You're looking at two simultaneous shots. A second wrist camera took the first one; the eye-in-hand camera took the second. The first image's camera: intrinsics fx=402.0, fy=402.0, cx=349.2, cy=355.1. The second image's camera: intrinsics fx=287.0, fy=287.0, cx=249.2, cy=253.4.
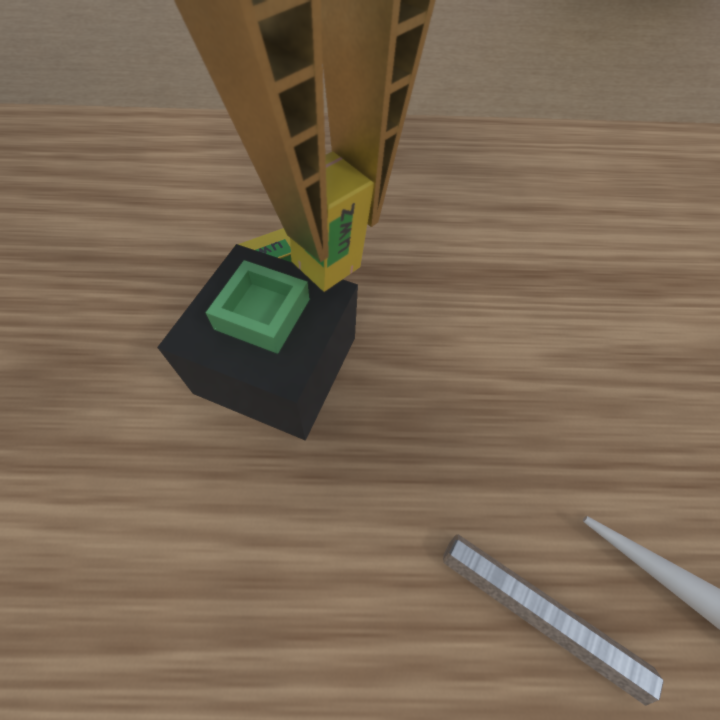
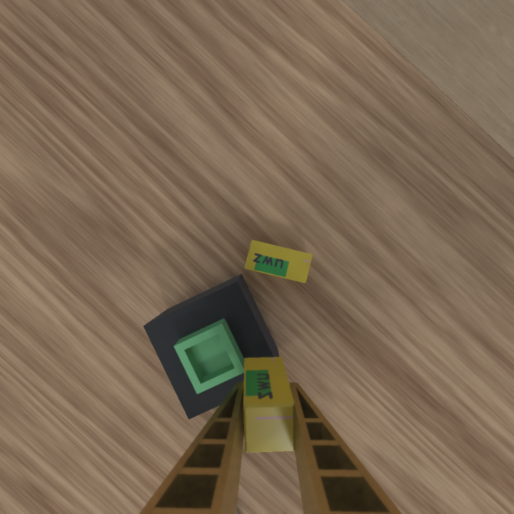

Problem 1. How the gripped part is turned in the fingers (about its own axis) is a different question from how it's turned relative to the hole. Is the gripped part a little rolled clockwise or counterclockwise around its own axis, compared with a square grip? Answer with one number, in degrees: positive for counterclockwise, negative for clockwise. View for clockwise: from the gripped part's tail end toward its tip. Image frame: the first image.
0

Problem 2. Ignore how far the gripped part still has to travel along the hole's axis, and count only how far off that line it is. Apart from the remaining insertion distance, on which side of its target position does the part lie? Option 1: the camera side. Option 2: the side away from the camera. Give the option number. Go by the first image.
2

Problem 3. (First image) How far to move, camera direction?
6.6 mm toward the camera.

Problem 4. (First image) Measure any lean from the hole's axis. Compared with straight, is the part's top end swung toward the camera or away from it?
The top end is swung toward the camera.

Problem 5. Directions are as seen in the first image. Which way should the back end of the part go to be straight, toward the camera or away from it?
Away from the camera, by 2°.

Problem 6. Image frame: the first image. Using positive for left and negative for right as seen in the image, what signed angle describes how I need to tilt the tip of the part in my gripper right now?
-4°

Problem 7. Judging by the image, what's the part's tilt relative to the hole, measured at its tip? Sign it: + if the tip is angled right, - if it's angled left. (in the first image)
-4°

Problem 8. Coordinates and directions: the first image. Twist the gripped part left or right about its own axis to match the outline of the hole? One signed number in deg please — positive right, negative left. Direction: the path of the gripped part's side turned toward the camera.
24

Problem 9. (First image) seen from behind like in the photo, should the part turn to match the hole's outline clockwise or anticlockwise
anticlockwise

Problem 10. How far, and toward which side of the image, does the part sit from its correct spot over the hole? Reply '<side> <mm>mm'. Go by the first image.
right 20.7mm

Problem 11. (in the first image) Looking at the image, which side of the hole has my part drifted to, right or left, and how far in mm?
Right, 20.7 mm
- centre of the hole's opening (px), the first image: [257, 296]
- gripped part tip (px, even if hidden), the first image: [326, 265]
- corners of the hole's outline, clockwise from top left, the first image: [247, 270], [293, 286], [268, 325], [221, 307]
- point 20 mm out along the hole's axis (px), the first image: [243, 244]
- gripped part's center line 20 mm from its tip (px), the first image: [328, 211]
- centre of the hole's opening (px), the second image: [209, 359]
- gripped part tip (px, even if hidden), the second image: [263, 374]
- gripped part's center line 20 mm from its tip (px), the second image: [267, 407]
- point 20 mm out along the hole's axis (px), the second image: [198, 383]
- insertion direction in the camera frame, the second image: [0.03, -0.03, 1.00]
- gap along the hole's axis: 1.8 mm
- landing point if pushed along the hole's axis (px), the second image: [263, 372]
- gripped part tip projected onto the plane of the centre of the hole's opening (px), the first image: [326, 269]

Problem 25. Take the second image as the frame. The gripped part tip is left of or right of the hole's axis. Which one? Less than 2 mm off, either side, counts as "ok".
right

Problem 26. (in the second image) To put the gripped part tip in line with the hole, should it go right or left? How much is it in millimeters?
21.7 mm left

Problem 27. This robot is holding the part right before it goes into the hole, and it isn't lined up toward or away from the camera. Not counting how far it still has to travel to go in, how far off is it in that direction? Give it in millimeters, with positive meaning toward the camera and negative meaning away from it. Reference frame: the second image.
-1.3 mm

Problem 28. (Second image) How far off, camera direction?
1.3 mm too far from the camera.
